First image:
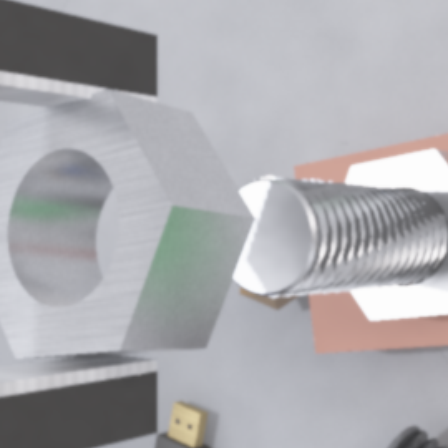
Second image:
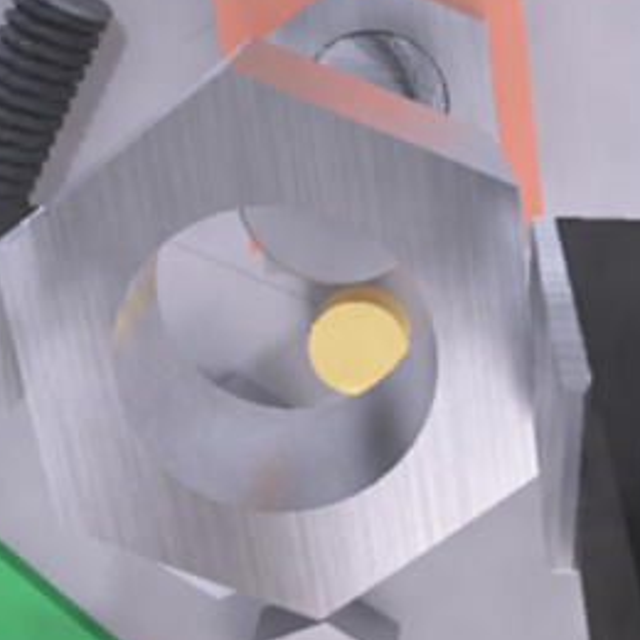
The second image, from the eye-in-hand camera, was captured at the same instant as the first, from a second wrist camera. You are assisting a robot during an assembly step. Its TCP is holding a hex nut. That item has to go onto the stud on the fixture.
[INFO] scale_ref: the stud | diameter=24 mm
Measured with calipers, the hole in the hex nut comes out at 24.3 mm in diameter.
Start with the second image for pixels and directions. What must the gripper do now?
Tilt the hex nut's rear end 4 deg left, pivoting on its leading end. Then push it straight on.
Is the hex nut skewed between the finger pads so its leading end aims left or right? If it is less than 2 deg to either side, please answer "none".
left
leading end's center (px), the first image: [148, 237]
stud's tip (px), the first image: [263, 237]
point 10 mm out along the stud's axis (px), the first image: [233, 237]
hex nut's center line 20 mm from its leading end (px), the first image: [62, 227]
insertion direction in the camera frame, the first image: [0.65, 0.00, 0.76]
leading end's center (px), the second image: [290, 283]
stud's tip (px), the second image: [332, 190]
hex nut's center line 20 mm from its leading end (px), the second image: [274, 364]
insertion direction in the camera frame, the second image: [0.02, -0.30, 0.95]
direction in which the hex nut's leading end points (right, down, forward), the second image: [-0.06, -0.30, 0.95]
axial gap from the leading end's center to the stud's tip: 34.6 mm
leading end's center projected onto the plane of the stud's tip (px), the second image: [333, 192]
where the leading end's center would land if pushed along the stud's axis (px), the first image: [264, 237]
